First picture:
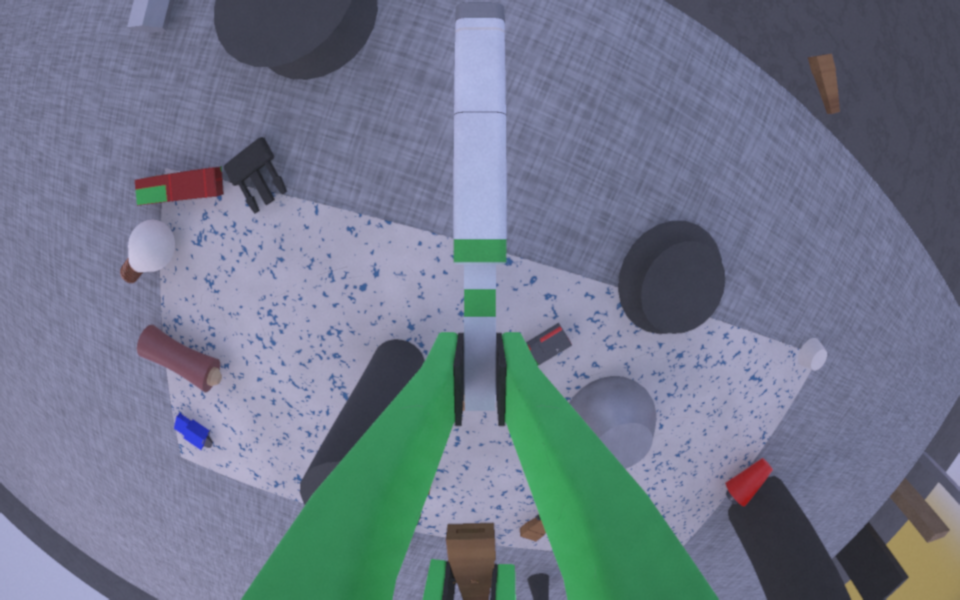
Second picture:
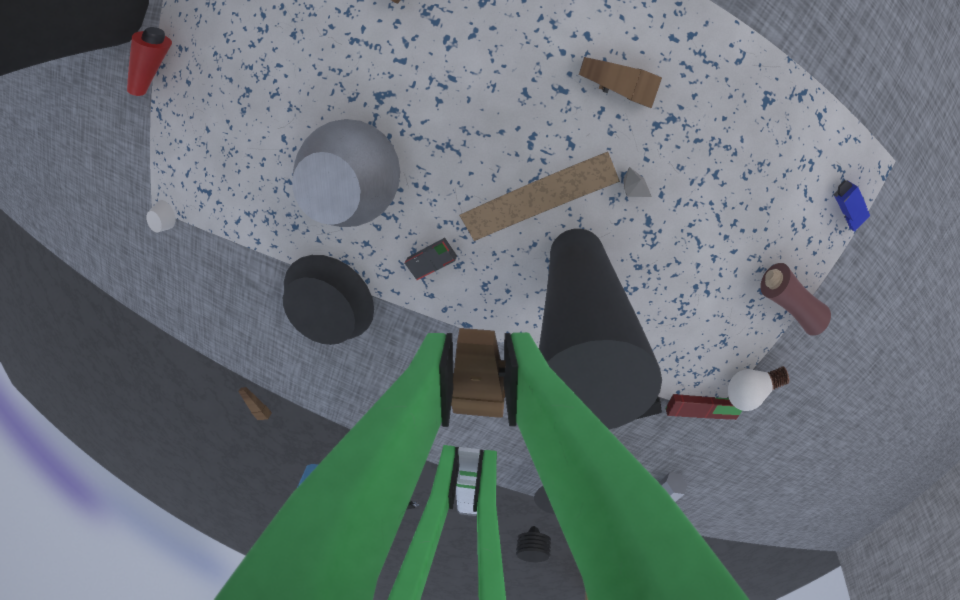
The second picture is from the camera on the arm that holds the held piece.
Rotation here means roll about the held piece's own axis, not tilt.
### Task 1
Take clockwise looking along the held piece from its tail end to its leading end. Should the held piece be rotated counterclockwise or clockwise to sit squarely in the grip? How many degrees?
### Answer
6.8° counterclockwise
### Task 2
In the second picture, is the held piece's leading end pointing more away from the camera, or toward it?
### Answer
Away
